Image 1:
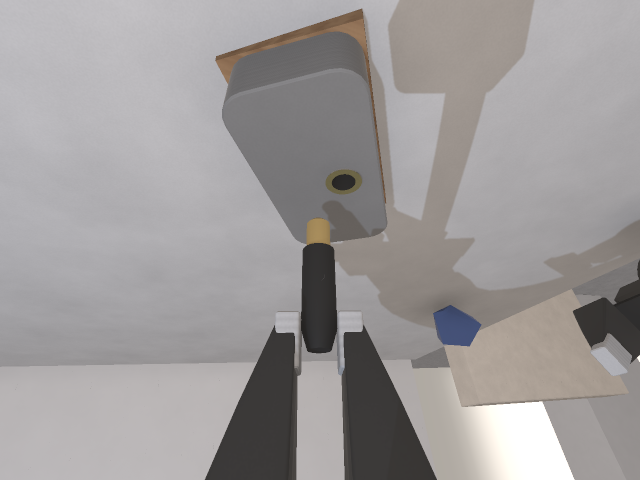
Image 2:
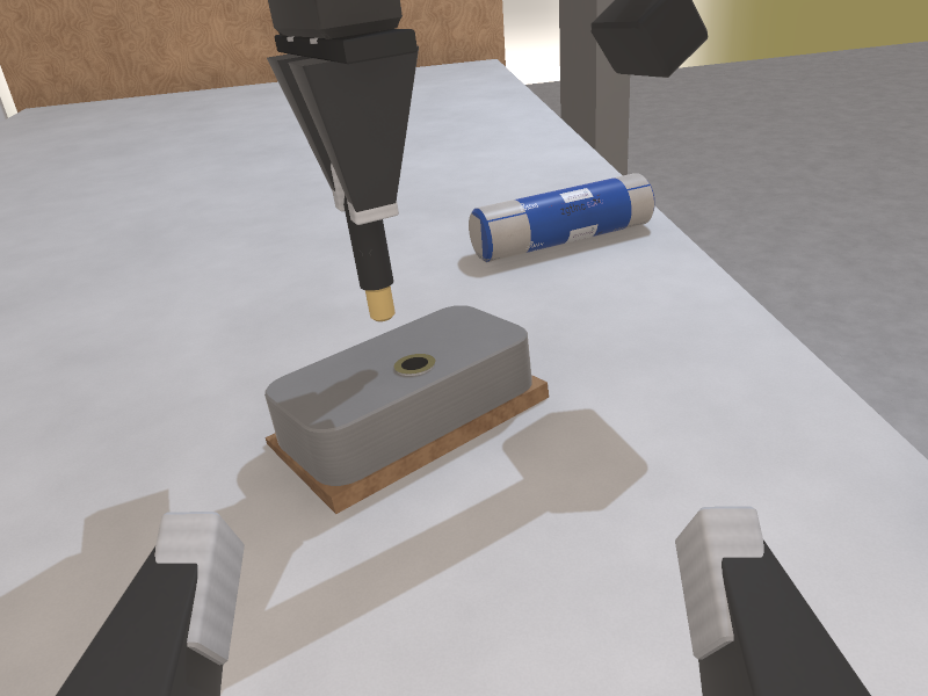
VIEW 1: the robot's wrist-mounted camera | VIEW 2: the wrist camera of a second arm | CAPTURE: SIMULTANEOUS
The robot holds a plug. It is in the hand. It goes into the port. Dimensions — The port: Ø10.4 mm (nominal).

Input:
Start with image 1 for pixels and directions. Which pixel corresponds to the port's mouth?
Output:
(343, 182)

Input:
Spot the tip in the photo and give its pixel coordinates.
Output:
(318, 222)

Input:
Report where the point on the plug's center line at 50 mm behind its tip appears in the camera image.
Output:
(319, 343)

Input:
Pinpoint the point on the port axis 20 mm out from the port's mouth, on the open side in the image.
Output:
(346, 220)

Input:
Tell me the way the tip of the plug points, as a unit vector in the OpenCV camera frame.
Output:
[-0.01, -0.85, 0.53]

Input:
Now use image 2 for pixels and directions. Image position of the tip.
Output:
(383, 317)

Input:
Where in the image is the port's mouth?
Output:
(414, 363)

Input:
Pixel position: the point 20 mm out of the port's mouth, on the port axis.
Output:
(406, 315)

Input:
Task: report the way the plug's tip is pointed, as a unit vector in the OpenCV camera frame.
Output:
[0.12, 0.89, 0.44]

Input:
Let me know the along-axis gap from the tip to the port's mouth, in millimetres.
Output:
17 mm

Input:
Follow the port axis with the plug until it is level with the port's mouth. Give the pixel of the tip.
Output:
(390, 356)

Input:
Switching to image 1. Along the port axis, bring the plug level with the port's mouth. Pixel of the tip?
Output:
(317, 191)

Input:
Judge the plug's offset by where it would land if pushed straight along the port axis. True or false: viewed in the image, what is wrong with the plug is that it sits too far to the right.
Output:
False

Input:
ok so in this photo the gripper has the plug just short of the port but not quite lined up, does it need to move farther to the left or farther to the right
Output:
farther to the right

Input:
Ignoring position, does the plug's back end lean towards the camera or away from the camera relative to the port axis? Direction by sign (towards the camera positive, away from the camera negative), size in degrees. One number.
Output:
0

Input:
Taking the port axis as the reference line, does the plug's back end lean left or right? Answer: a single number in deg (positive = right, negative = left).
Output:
0

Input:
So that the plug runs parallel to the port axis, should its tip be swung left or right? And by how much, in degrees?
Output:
0°

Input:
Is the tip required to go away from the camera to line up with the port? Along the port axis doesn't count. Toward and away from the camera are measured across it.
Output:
no

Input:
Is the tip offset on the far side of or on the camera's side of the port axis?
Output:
far side

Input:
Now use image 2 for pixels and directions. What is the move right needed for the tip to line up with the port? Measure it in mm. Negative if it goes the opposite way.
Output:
+9
